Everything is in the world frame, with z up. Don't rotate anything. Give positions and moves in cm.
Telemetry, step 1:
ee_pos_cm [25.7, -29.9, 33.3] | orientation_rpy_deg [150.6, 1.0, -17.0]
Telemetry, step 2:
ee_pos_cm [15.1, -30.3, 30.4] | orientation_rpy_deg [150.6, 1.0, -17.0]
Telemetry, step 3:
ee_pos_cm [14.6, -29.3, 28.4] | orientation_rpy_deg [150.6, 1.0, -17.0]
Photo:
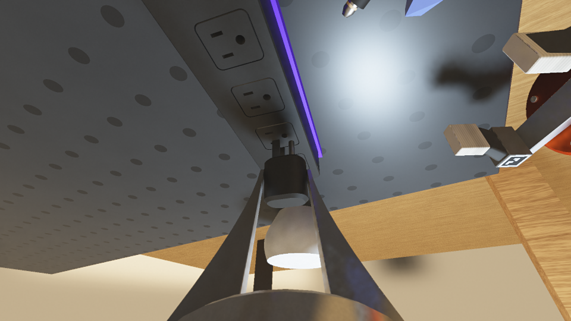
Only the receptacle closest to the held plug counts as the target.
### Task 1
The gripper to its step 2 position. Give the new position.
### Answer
[15.1, -30.3, 30.4]
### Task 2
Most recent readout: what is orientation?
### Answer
[150.6, 1.0, -17.0]
